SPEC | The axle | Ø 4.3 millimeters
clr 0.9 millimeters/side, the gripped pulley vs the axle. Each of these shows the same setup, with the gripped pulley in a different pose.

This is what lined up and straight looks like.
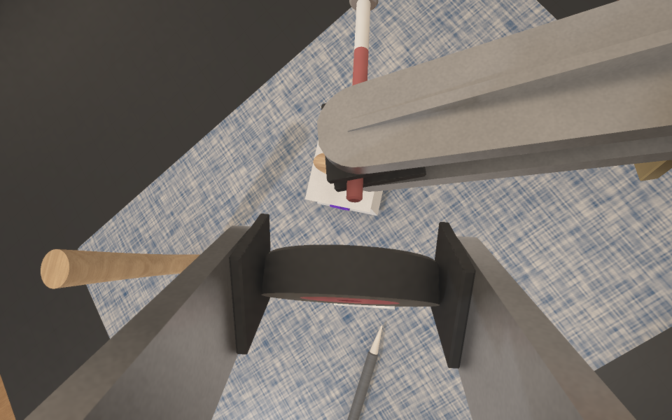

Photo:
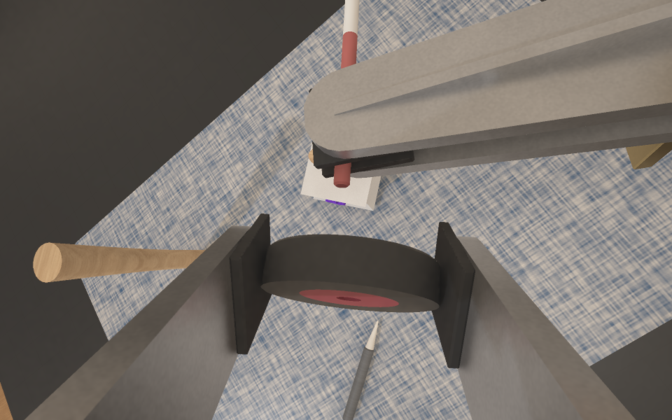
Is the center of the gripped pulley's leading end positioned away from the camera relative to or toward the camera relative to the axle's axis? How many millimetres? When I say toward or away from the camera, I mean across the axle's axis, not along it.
away, 2 mm
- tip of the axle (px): [341, 186]

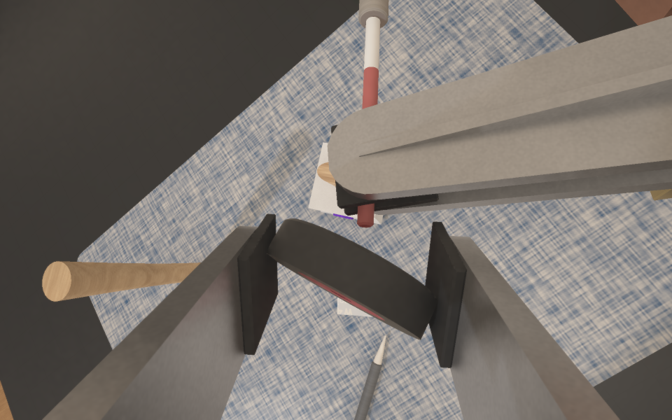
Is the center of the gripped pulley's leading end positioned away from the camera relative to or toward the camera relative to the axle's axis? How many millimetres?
0 mm
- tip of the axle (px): [365, 226]

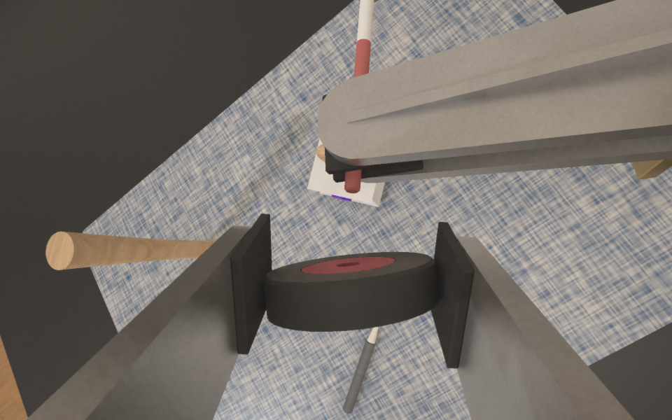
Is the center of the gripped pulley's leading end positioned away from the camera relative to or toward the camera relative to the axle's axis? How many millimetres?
toward, 1 mm
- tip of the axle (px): [352, 191]

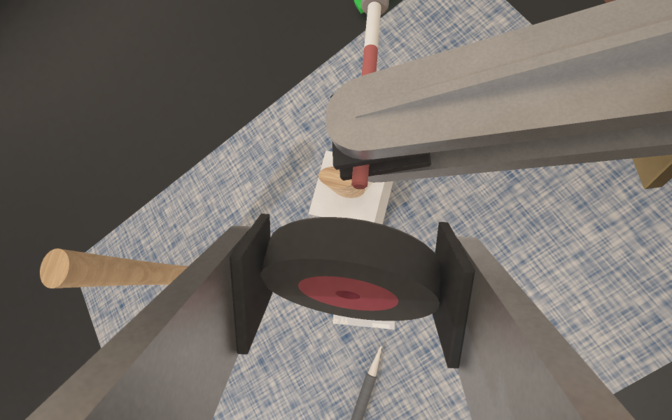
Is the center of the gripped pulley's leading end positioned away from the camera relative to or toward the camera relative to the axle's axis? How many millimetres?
away, 2 mm
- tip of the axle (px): [359, 186]

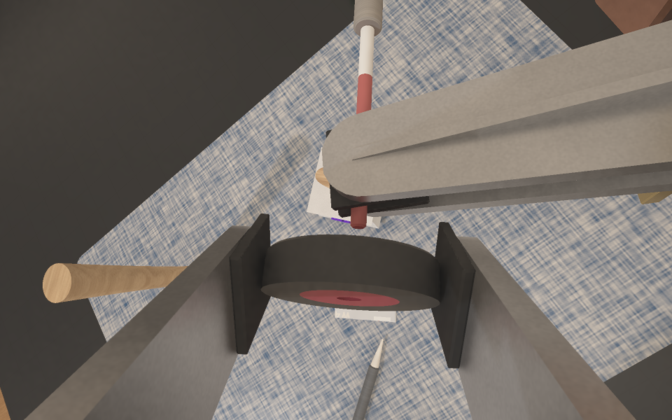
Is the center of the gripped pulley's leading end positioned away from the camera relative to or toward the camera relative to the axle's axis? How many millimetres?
toward, 3 mm
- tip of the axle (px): [358, 227]

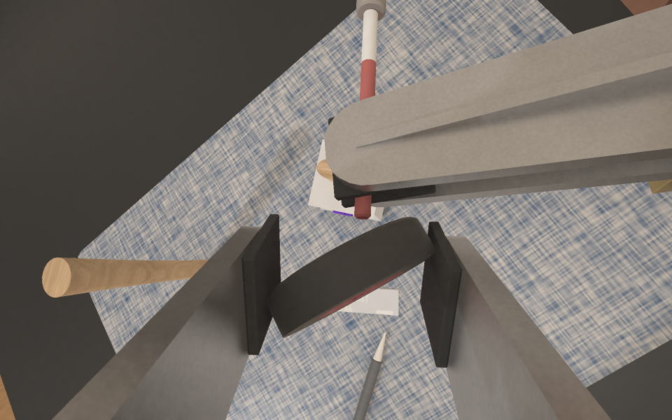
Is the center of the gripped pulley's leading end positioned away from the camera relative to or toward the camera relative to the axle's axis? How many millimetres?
away, 1 mm
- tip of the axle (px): [362, 217]
